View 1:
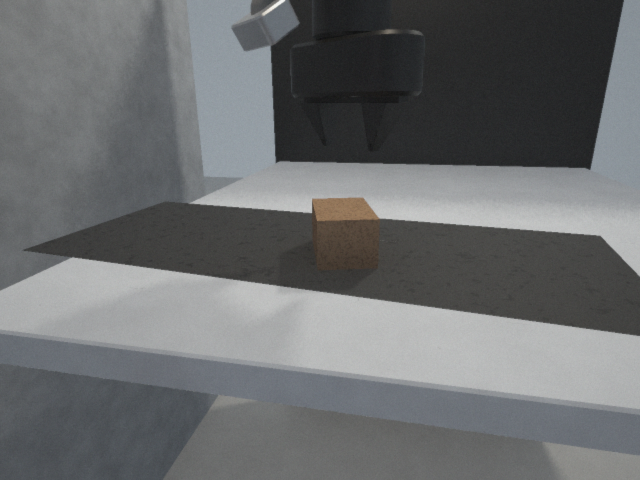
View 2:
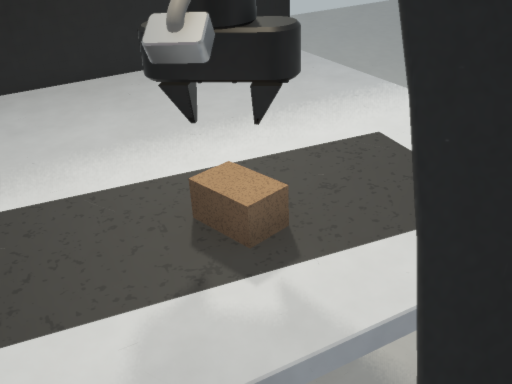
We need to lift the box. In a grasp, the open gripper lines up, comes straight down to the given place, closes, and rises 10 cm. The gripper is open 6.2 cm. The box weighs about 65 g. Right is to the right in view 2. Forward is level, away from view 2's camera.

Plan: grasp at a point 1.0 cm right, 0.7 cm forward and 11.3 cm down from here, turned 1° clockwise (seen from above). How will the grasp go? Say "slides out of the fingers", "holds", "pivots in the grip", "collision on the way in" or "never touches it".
collision on the way in
